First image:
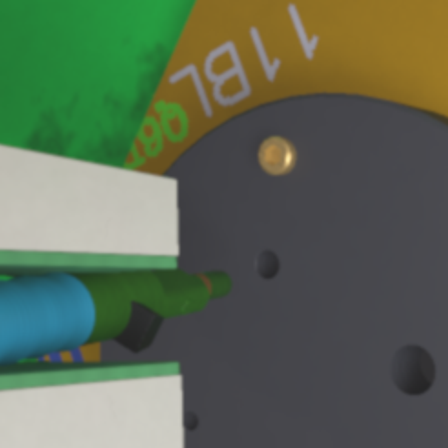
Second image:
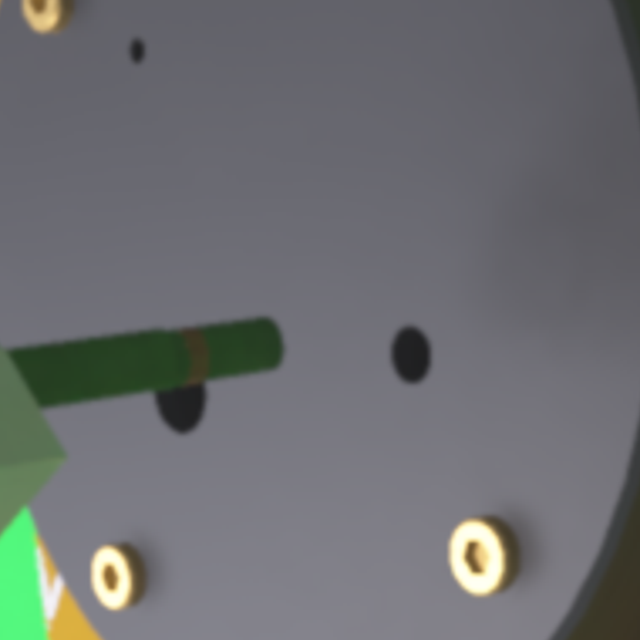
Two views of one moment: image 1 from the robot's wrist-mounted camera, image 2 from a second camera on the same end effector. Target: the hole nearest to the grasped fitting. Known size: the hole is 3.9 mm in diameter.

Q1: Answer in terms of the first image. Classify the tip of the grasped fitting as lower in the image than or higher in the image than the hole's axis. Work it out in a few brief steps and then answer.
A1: Leading end at [219, 283], hole at [267, 264]
Gap along the axis ≈ 10.3 mm
Pushed straight in, it lands at [270, 280]
Its miss has a component of 16.1 px down in the image
Scale that way ≈ 7.33 px/mm
Offset = 16.1 / 7.33 = 2.2 mm
=> lower
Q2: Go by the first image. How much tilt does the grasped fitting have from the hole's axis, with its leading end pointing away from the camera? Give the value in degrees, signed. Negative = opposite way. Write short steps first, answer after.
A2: Leading end at [219, 283]
30 mm back along its center line: [62, 311]
If it were straight, that would be at [15, 295]
The difference has a component of 41.2 px towards the camera
At about 7.71 px/mm, that's 41.2 / 7.71 = 5.3 mm
Its back end leans asin(5.3 / 30) = 10° that way, so its leading end points away from the camera
=> 10
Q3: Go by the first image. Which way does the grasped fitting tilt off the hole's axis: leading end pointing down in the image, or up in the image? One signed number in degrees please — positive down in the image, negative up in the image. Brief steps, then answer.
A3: Leading end at [219, 283]
30 mm back along its center line: [62, 311]
If it were straight, that would be at [15, 295]
The difference has a component of 17.4 px down in the image
At about 10.14 px/mm, that's 17.4 / 10.14 = 1.7 mm
Its back end leans asin(1.7 / 30) = 3° that way, so its leading end points up in the image
=> -3
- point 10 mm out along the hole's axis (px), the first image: [217, 266]
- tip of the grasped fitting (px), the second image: [270, 343]
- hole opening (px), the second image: [410, 354]
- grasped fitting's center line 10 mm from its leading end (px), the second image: [121, 365]
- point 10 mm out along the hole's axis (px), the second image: [292, 365]
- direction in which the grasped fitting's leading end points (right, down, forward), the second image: [0.73, -0.14, 0.66]
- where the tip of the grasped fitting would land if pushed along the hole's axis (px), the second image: [392, 333]
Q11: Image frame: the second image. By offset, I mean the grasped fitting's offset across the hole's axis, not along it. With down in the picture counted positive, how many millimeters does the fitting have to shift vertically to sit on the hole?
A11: 1.5 mm
